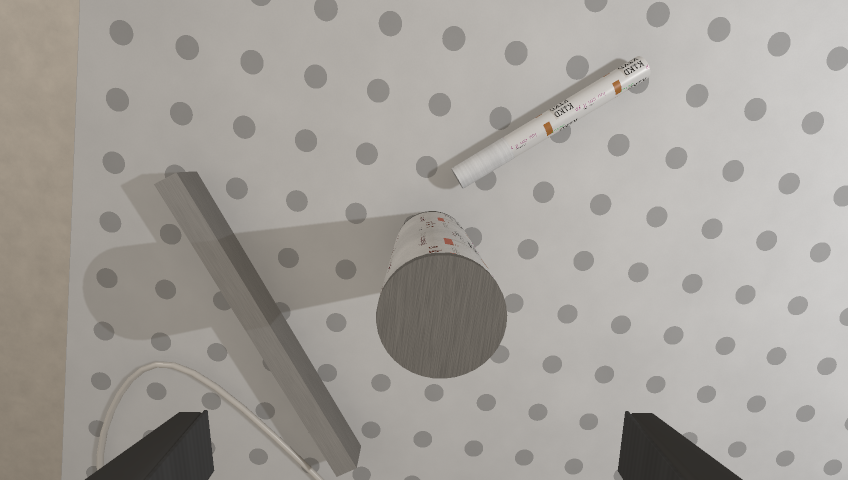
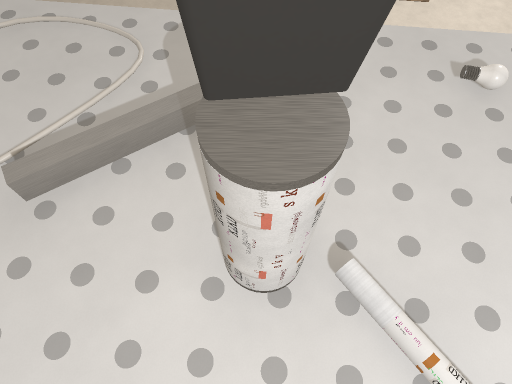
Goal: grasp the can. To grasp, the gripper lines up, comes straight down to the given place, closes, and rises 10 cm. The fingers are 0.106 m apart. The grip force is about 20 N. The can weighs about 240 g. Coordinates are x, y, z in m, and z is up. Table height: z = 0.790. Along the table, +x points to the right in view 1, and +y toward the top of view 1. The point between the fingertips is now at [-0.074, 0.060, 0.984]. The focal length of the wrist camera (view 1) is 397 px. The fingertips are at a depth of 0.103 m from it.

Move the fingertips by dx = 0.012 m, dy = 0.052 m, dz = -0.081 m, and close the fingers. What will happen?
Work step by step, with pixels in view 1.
Open fingertips: [322, 203] and [567, 205]
Their height above the table: 0.113 m
Way in: clear.
Between the pads: nothing. They close 0.009 m to the side of it.
Answer: The fingers miss it, and close on air.
